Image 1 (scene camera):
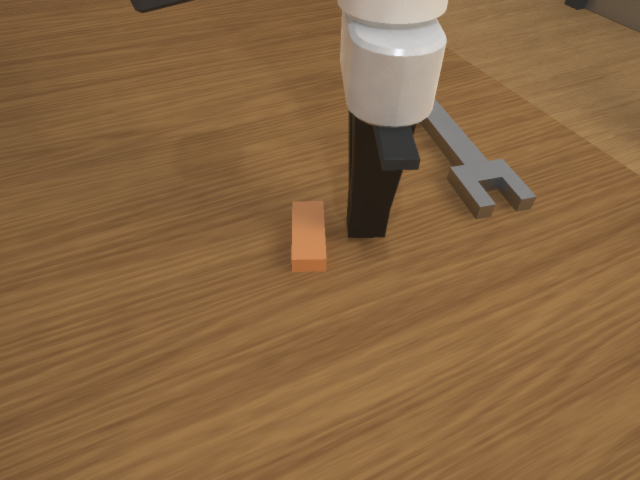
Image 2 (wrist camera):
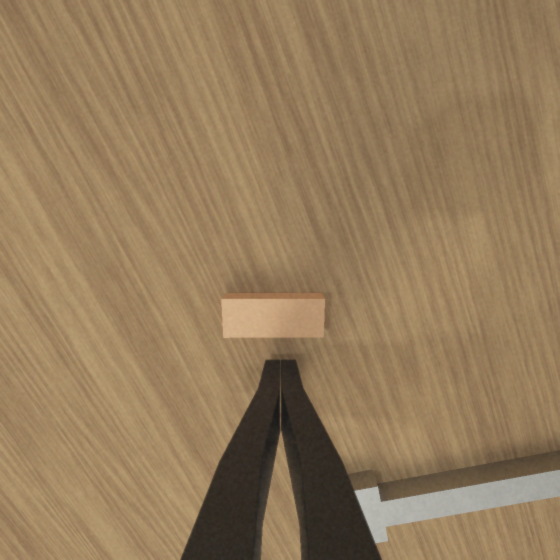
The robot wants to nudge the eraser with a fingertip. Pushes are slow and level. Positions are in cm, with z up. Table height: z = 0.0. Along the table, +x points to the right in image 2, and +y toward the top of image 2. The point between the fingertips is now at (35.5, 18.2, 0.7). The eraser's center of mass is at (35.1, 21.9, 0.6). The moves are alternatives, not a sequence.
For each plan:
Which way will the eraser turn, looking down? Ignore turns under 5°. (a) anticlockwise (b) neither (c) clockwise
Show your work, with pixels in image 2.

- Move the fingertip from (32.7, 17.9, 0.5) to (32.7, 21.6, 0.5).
Center of mass: (273, 314)
Path: (231, 381) to (228, 319)
Looking along the push, its line passes 2.4 cm left of the center of mass.
Pushing on the left turns it clockwise.
Answer: c

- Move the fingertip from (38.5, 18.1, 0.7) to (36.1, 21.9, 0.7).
Center of mass: (273, 314)
Path: (335, 381) to (292, 316)
Looking along the push, its line passes 0.8 cm right of the center of mass.
Pushing on the right turns it counterclockwise.
Answer: a

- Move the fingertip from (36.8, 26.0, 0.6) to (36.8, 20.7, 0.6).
Center of mass: (273, 314)
Path: (305, 236) to (303, 336)
Looking along the push, its line passes 1.6 cm left of the center of mass.
Pushing on the left turns it clockwise.
Answer: c

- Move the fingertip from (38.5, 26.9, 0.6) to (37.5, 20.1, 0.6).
Center of mass: (273, 314)
Path: (342, 218) to (317, 346)
Looking along the push, its line passes 2.6 cm left of the center of mass.
Pushing on the left turns it clockwise.
Answer: c
